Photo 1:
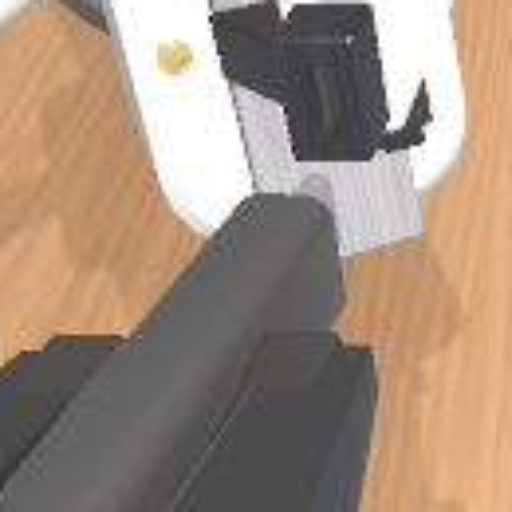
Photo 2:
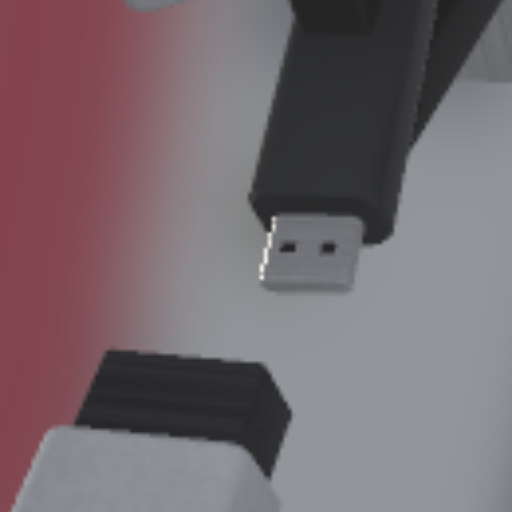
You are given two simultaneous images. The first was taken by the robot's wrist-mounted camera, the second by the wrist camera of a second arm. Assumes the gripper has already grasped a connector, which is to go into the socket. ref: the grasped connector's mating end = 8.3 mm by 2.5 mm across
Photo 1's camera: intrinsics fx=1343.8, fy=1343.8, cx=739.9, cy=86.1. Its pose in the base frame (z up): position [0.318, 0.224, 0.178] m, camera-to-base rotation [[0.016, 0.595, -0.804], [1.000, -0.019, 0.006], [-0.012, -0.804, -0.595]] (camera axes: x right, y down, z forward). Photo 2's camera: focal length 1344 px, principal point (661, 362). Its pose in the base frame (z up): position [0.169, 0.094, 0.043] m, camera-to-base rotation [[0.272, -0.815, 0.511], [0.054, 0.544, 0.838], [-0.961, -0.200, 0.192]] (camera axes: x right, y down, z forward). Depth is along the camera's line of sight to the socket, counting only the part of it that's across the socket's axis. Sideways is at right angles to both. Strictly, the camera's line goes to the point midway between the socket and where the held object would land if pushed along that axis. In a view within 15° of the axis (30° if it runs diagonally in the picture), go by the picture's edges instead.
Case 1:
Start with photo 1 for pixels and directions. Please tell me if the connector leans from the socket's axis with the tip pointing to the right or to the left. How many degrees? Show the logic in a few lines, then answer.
Tip at (323, 211)
30 mm back along its center line: (171, 427)
If it were straight, that would be at (214, 450)
The difference has a component of 49.0 px to the left
At about 14.69 px/mm, that's 49.0 / 14.69 = 3.3 mm
Its back end leans asin(3.3 / 30) = 6° that way, so its tip points to the right
Answer: Right, 6 degrees
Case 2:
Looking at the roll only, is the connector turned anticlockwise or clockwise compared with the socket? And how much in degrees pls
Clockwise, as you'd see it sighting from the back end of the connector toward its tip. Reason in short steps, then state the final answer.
Across its tip, its midline runs from (309, 211) to (336, 212)
Matched to the socket, that would run from (309, 211) to (336, 212)
So it's rolled about 0°
Answer: 0 degrees
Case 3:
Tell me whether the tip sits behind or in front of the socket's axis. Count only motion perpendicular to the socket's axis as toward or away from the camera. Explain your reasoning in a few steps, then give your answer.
Photo 1: tip at (323, 211), socket at (322, 103)
Photo 2: tip at (305, 287), socket at (202, 379)
Let g be the gap along the axis, d the offset away from photo 1's camera, and s the offset to the right in photo 1
s ≈ 4.4 mm
In photo 1 it looks 8.7 mm out along the axis: 0.55 g + 0.83 d - 0.02 s = 8.7
In photo 2 it looks 10.5 mm out along the axis: 0.89 g + 0.38 d - 0.23 s = 10.5
Solving: g = 11.7 mm, d = 2.8 mm
Answer: Behind
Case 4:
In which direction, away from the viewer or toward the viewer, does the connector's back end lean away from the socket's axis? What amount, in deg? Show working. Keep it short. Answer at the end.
If it were straight, the connector would be seen about 37° from end-on
It's seen about 37° from end-on
Its back end leans 37 - 37 = 0°
Answer: 0 degrees
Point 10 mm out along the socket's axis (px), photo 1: (293, 157)
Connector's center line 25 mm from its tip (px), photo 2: (354, 65)
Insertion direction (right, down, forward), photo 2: [-0.14, 0.83, -0.53]
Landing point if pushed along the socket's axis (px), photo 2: (265, 400)
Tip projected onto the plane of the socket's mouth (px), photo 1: (353, 144)
